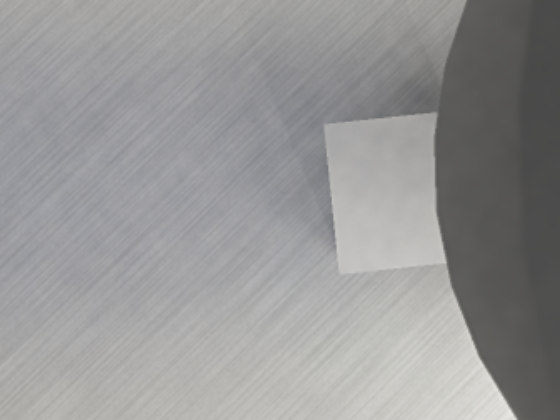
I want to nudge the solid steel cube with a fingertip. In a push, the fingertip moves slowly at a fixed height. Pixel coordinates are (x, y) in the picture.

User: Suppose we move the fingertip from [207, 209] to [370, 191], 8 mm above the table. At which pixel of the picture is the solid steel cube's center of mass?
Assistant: [402, 189]

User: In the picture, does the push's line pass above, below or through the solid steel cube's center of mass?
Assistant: Through it

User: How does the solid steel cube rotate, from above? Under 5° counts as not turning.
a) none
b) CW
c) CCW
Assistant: a
